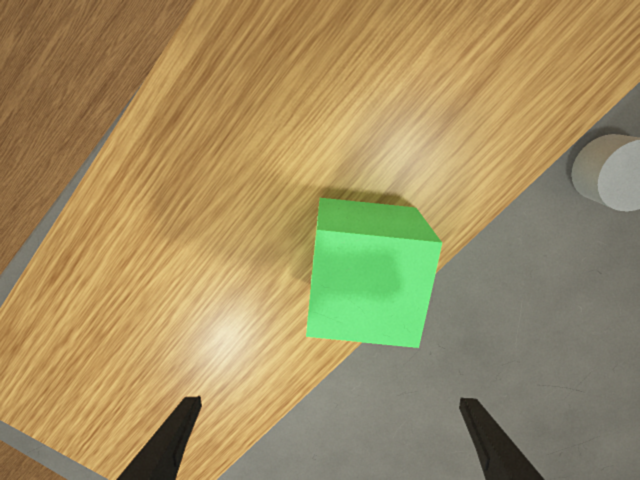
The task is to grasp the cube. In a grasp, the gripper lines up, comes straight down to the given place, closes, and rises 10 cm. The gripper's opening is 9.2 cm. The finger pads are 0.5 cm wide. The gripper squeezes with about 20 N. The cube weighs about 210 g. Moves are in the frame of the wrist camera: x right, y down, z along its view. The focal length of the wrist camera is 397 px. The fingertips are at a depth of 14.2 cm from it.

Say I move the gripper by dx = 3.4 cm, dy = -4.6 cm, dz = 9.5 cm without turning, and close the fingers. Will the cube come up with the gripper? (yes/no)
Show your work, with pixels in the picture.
Open fingertips: (305, 259) and (460, 259)
Their height above the table: 2.6 cm
Way in: clear.
The fingers overlap it by 3.5 cm from their tips.
Width at the pads: 6.2 cm
Once gripped, the pads press on it about 5° from head-on.
Weight: about 210 g
Center of mass: (365, 267), 0.3 cm horizontally from the middle of where it's gripped
The pads can hold that.
Answer: yes

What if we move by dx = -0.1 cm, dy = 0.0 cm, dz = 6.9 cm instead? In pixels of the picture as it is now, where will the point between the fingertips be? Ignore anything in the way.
(325, 348)

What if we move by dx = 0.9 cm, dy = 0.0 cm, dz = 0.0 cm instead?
(355, 401)

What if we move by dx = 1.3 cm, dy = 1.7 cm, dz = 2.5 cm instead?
(358, 417)

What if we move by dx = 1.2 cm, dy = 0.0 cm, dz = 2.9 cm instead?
(355, 373)

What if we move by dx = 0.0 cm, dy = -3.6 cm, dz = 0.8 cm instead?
(329, 296)

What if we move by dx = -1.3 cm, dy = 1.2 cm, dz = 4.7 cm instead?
(298, 386)

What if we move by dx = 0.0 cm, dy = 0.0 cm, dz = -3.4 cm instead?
(332, 452)
